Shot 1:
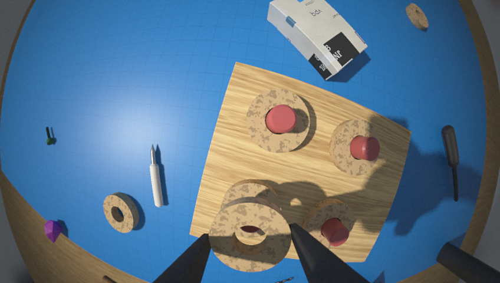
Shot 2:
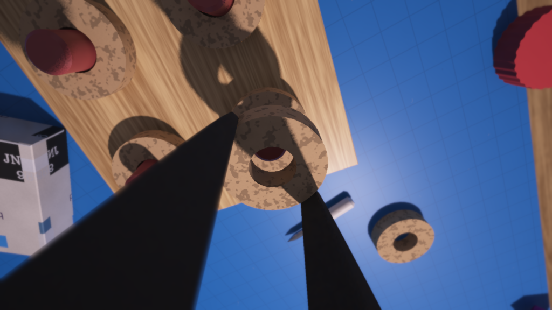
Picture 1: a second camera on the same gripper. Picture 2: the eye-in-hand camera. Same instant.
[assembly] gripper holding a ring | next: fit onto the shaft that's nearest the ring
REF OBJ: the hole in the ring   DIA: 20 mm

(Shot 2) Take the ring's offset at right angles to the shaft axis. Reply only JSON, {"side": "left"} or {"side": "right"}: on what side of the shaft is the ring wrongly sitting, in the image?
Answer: {"side": "right"}

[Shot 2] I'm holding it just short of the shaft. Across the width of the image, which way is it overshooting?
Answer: To the right.

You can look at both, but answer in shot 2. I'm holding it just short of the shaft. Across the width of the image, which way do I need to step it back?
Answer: To the left.

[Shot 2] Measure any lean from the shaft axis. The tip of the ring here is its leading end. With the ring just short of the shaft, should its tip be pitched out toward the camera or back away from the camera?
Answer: Back away from the camera

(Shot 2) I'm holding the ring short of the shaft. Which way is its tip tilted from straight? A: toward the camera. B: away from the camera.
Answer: A

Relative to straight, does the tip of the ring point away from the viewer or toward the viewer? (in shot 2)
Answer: toward
